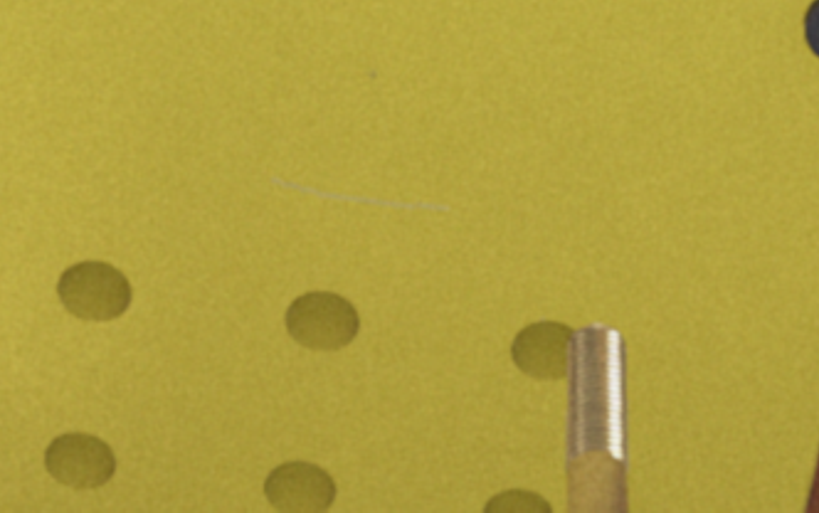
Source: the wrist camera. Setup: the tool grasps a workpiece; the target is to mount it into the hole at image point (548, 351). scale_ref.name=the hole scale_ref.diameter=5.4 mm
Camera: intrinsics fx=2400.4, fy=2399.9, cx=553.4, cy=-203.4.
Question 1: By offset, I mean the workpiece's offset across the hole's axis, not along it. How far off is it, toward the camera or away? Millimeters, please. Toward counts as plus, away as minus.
+7 mm

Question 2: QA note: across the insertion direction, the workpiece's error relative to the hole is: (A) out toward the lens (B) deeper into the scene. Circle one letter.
A

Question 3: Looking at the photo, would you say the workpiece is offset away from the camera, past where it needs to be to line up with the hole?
No

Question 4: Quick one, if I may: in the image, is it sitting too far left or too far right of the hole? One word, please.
right

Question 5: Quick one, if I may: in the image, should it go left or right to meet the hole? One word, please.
left
